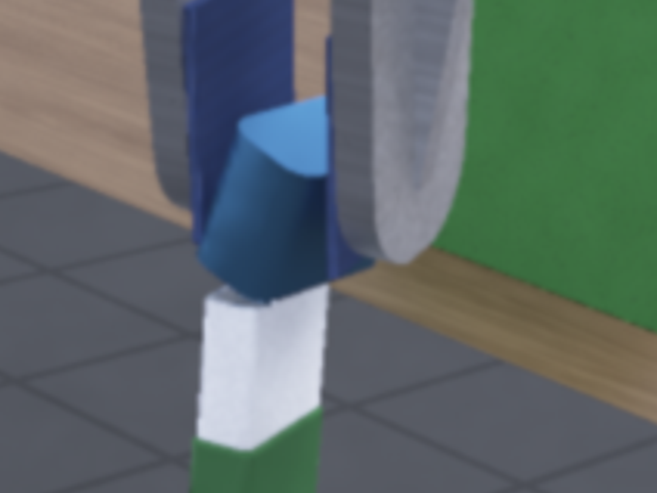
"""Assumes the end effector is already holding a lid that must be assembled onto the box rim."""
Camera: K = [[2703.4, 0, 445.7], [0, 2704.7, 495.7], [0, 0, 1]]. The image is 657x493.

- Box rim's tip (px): (269, 284)
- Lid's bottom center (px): (286, 259)
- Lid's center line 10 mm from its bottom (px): (314, 183)
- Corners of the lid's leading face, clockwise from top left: (182, 252), (315, 210), (386, 265), (255, 311)
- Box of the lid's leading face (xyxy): [182, 210, 386, 311]
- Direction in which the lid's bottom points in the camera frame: [-0.33, 0.76, 0.56]
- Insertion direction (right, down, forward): [-0.09, 0.91, 0.40]
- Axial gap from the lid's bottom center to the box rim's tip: 3.8 mm
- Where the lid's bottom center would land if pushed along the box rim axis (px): (284, 292)
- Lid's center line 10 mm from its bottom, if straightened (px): (293, 171)

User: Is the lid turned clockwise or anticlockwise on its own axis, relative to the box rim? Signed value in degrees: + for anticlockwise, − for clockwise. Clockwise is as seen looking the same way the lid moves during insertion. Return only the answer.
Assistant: -12.6

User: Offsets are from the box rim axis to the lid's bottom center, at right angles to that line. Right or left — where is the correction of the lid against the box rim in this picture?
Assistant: Left

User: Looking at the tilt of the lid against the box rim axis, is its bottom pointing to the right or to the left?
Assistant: Left

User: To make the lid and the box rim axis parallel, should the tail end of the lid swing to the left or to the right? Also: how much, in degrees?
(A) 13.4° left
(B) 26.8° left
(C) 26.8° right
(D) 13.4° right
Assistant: A

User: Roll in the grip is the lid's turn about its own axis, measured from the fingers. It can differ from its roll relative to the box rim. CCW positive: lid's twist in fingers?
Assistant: -11.5°

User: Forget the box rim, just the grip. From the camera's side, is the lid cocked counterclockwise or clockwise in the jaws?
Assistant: clockwise

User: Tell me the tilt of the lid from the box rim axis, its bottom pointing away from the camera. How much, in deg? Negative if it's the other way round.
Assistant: +12.8

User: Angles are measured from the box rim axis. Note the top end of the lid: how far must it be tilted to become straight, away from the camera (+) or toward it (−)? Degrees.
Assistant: 12.8°
